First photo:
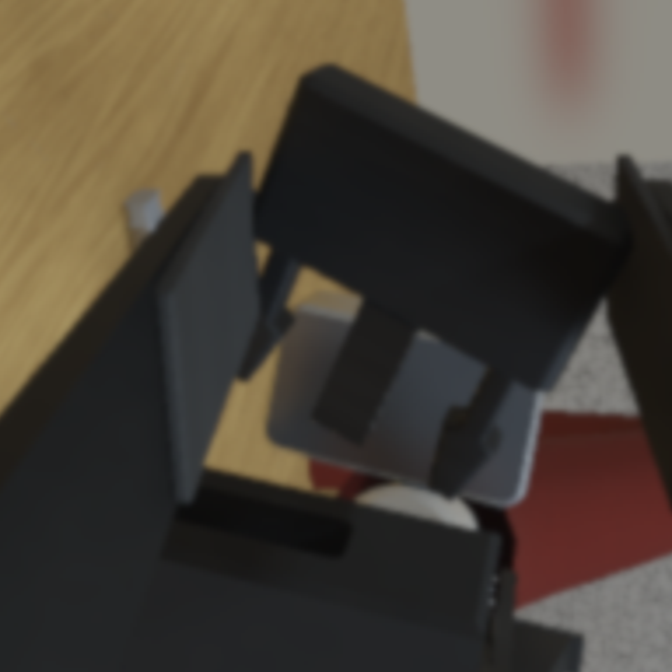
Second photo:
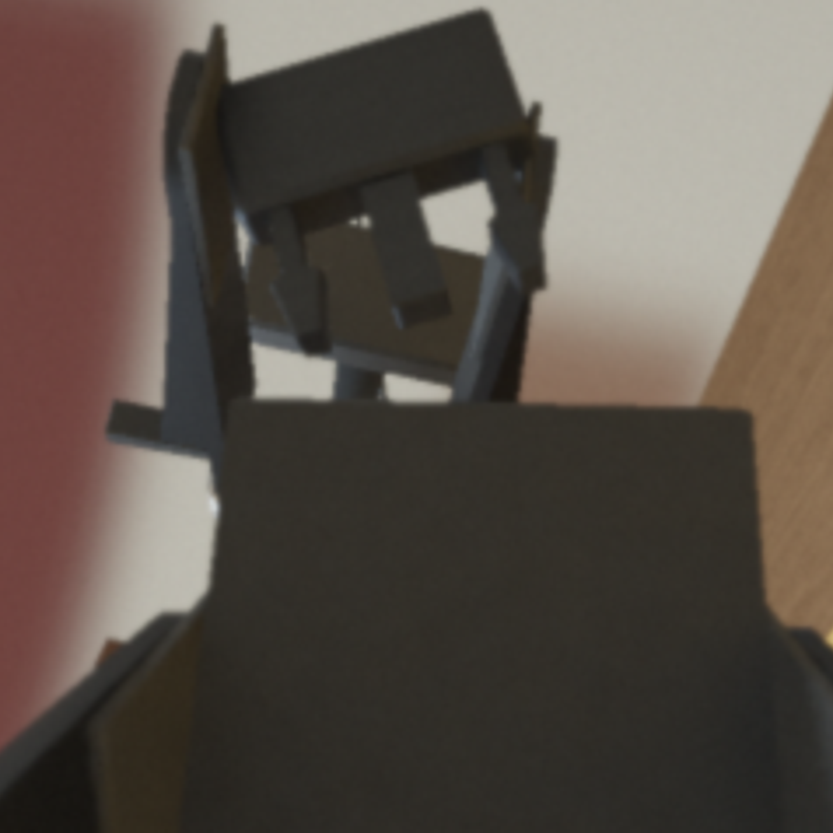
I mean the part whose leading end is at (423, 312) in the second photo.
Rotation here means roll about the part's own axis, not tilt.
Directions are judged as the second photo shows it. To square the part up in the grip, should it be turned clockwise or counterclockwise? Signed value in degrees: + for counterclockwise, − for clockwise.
-17
